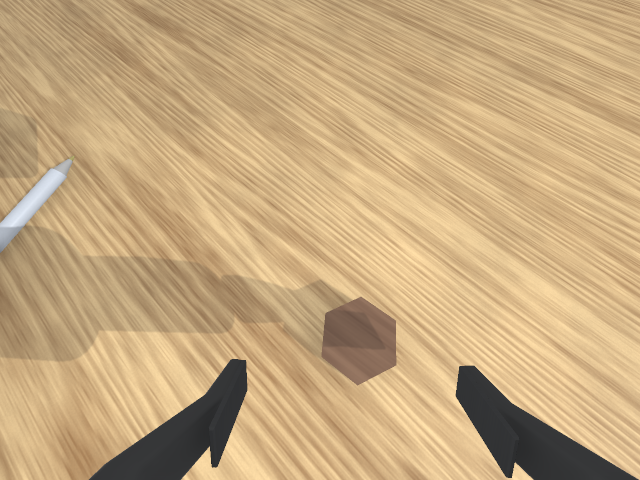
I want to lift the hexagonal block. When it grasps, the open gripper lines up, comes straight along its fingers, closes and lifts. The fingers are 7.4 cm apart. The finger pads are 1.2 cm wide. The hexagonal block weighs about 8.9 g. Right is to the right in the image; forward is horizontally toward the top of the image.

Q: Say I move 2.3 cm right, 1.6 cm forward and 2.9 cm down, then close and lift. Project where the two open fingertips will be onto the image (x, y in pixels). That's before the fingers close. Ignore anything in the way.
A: [313, 334] and [469, 338]

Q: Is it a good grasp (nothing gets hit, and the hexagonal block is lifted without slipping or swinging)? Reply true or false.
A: true

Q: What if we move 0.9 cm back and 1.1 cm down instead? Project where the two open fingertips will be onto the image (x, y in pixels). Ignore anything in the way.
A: [252, 399] and [448, 405]
